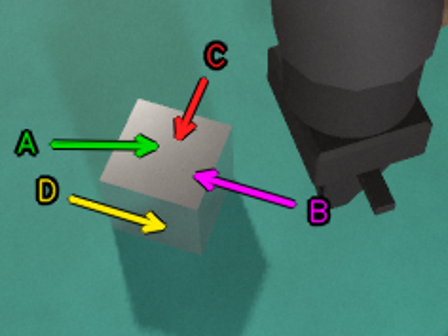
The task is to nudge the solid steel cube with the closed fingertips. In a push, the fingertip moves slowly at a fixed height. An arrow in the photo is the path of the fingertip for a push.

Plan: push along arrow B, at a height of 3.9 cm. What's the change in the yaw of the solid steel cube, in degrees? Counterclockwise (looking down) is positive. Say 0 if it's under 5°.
0
